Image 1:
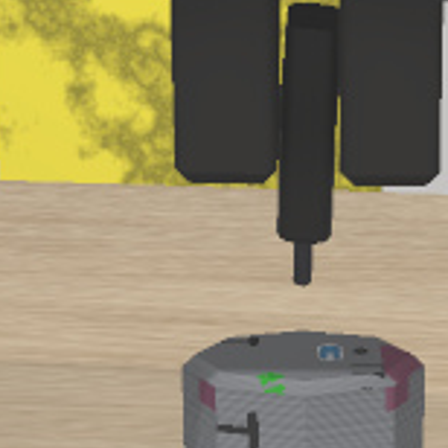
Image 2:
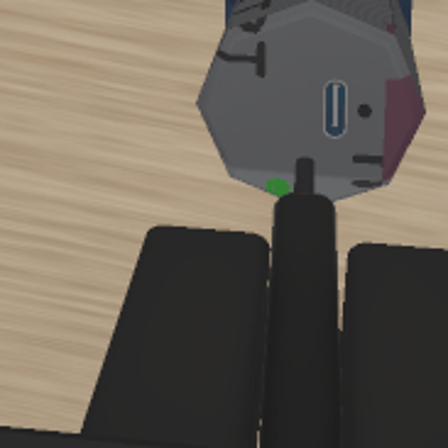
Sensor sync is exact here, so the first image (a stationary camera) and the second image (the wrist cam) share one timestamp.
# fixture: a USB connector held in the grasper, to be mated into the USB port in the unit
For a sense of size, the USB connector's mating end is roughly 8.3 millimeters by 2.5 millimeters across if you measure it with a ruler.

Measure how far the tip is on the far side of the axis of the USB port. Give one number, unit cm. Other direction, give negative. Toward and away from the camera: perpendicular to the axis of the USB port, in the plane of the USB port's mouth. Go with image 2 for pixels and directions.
0.3
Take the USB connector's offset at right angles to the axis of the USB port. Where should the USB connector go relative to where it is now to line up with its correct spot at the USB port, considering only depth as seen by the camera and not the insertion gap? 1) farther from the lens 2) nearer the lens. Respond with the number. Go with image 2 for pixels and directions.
2
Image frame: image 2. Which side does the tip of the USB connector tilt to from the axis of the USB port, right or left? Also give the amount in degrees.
2.9° left
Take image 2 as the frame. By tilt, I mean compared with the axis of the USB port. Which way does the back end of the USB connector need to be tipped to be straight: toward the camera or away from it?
The back end needs to be tipped toward the camera.
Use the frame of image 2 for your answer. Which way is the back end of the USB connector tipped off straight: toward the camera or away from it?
The back end is tipped away from the camera.
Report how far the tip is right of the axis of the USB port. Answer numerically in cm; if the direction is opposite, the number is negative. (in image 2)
-0.4
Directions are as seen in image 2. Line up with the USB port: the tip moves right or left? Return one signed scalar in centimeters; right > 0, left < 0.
0.4
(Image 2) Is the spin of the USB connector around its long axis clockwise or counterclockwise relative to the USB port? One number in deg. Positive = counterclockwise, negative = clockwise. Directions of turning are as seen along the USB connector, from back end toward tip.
-2.2
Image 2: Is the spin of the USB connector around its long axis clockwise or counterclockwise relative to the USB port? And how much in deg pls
2.2° clockwise
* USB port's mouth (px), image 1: (330, 352)
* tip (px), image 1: (302, 274)
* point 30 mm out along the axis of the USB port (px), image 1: (329, 137)
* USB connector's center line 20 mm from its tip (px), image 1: (308, 135)
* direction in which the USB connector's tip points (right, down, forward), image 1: [-0.09, 0.86, 0.51]
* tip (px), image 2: (304, 178)
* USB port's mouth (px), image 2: (335, 109)
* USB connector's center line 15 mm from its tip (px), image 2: (302, 289)
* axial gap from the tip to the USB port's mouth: 1.2 cm
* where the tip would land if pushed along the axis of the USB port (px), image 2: (308, 128)
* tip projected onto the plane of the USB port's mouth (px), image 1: (303, 358)
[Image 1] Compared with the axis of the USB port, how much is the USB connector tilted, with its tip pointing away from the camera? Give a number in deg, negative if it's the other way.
13.0
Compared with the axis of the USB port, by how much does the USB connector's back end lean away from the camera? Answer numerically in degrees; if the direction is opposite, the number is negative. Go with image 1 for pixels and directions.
-13.0
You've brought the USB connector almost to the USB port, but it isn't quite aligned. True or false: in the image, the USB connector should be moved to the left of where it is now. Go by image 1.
False
